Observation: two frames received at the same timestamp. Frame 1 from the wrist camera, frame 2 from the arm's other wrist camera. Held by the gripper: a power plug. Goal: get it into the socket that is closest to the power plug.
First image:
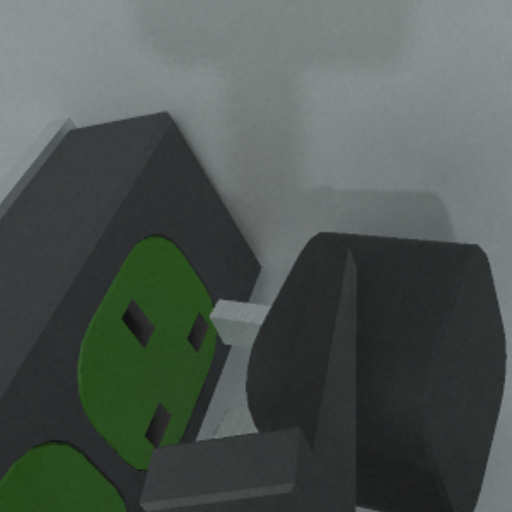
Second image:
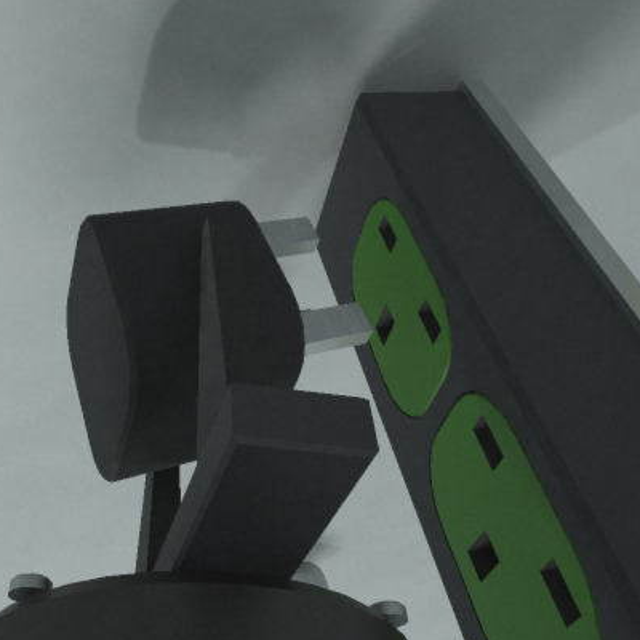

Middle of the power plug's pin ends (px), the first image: (233, 346)
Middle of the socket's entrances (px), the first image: (157, 347)
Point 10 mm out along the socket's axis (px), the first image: (200, 344)
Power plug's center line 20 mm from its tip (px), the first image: (326, 360)
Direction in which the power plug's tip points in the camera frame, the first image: [-0.92, -0.02, 0.38]
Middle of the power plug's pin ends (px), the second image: (321, 305)
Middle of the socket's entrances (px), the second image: (394, 303)
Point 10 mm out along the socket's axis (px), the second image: (350, 307)
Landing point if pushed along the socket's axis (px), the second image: (396, 299)
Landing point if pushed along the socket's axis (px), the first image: (160, 352)

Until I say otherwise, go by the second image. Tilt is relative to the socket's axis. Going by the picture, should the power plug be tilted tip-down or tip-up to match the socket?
tip-down

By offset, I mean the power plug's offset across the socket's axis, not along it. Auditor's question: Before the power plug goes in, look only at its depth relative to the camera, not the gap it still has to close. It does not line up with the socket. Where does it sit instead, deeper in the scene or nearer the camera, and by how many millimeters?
Nearer the camera, 1.2 mm

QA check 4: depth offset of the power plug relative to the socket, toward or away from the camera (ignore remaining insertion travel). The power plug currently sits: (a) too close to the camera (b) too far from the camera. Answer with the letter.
a

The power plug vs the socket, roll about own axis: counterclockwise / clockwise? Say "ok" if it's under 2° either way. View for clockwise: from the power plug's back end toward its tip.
ok

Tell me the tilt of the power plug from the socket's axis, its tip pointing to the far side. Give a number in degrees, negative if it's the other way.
10
